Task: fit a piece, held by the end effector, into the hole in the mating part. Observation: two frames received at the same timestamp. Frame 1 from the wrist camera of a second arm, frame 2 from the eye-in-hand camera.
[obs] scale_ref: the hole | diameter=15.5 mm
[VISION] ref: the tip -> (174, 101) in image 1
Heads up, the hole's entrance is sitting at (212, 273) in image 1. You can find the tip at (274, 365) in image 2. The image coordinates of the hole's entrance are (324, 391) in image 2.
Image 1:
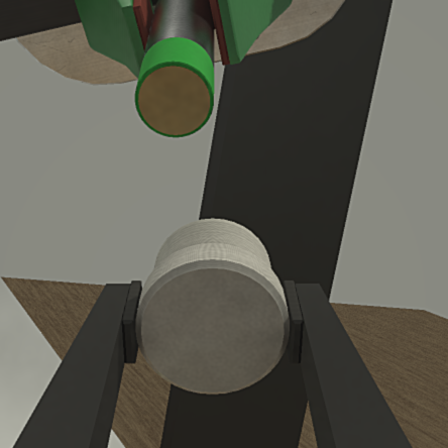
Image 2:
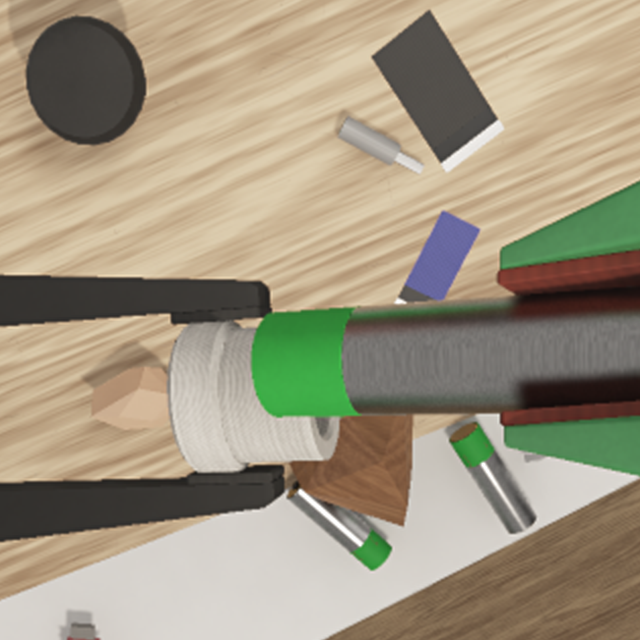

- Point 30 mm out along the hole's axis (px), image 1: (212, 220)
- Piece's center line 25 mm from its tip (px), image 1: (180, 53)
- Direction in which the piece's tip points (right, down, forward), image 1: [0.00, 0.62, -0.78]
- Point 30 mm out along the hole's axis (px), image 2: (504, 381)
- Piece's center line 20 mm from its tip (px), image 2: (411, 359)
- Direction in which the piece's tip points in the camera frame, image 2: [-0.88, -0.03, 0.47]
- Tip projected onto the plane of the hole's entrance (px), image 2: (264, 365)
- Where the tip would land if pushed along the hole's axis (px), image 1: (173, 103)

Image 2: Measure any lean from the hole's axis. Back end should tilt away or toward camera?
away

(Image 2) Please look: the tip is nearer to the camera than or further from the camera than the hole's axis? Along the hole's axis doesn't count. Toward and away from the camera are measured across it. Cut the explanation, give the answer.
Nearer

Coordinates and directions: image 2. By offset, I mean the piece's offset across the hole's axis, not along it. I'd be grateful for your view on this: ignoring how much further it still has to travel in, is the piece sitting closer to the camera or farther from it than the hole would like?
closer

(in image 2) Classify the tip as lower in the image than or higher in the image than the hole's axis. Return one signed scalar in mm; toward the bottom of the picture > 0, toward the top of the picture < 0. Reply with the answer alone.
-4.4
